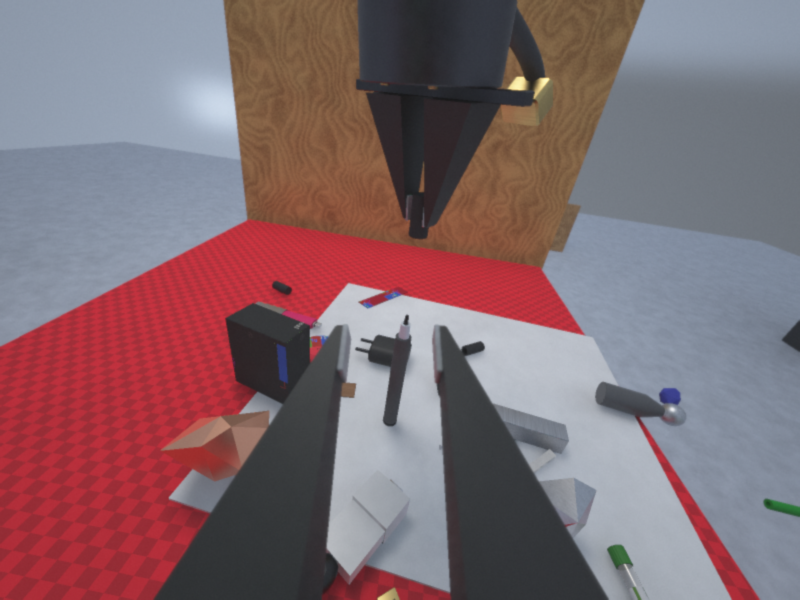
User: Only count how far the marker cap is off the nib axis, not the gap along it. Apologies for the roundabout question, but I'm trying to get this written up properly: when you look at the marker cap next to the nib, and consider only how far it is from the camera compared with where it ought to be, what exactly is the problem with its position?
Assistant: It's too far from the camera

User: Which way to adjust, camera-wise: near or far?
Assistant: Near.

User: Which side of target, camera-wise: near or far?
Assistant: Far.

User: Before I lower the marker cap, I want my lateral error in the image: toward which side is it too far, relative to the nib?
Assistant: The left.

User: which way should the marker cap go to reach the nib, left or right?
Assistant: right
